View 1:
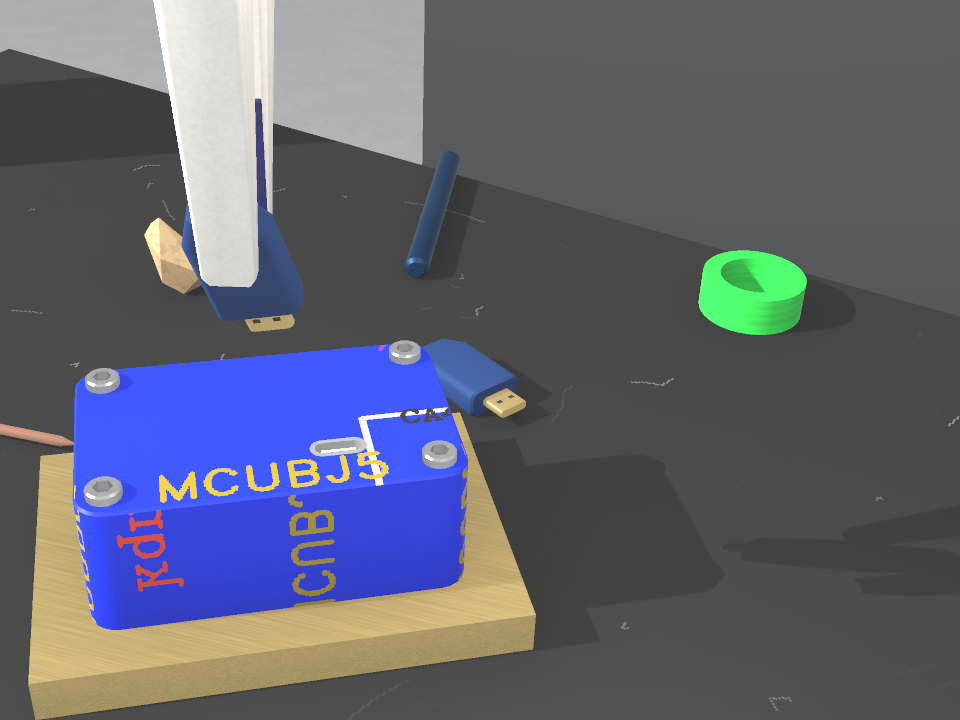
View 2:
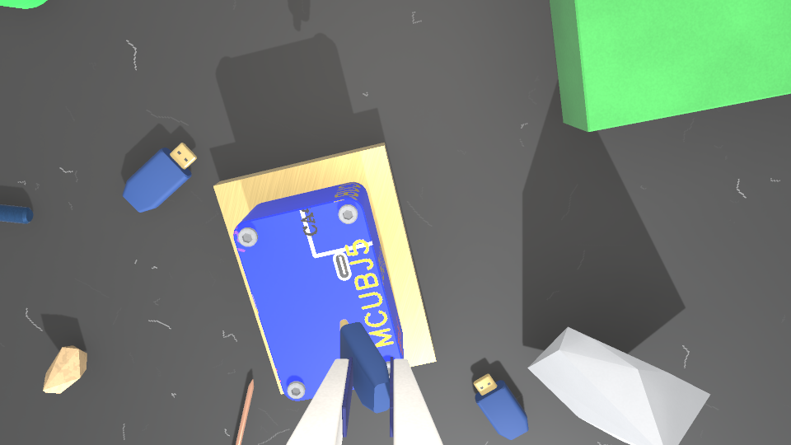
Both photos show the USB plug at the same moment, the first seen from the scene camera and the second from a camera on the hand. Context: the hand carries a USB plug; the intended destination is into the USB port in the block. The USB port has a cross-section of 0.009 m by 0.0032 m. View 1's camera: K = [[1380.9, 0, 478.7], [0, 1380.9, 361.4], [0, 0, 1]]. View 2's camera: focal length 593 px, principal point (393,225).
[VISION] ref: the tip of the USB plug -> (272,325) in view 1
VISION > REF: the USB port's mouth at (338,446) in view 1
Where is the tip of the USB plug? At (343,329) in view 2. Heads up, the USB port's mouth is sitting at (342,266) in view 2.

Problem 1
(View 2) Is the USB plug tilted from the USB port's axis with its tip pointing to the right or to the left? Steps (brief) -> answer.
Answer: Tip at (343,329)
30 mm back along its center line: (378,391)
If it were straight, that would be at (333,379)
The difference has a component of 47.1 px to the right
At about 3.72 px/mm, that's 47.1 / 3.72 = 12.7 mm
Its rear end leans asin(12.7 / 30) = 25° that way, so its tip points to the left
Final answer: left
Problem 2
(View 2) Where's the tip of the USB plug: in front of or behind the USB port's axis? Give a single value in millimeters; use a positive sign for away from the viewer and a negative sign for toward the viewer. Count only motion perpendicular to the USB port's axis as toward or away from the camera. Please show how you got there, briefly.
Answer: View 2: tip at (343,329), USB port at (342,266)
View 1: tip at (272,325), USB port at (338,446)
Let g be the gap along the axis, d the offset away from view 2's camera, and s the offset to the right in view 2
s ≈ 4.7 mm
In view 2 it looks 19.2 mm out along the axis: 0.35 g + 0.94 d - 0.03 s = 19.2
In view 1 it looks 21.9 mm out along the axis: 0.8 g + 0.19 d - 0.57 s = 21.9
Solving: g = 28.3 mm, d = 10.0 mm
Final answer: 10.0
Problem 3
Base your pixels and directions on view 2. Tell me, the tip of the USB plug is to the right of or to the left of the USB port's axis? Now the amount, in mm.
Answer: right, 4.7 mm
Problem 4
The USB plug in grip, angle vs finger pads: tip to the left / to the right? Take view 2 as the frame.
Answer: left
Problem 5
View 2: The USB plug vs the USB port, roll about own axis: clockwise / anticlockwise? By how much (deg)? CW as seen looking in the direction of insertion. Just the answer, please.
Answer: clockwise, 13°
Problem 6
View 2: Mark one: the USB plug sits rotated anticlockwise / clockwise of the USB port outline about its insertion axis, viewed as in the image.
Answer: clockwise
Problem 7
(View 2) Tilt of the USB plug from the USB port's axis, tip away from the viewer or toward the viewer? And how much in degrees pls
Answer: toward, 6°
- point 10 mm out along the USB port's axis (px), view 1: (337,403)
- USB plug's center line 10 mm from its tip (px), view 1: (256,292)
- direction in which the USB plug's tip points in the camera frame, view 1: [0.15, 0.55, 0.82]
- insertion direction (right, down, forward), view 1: [-0.04, 0.84, 0.55]
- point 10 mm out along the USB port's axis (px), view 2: (339,276)
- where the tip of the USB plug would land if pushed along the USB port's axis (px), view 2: (349,295)
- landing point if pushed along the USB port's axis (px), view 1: (279,452)
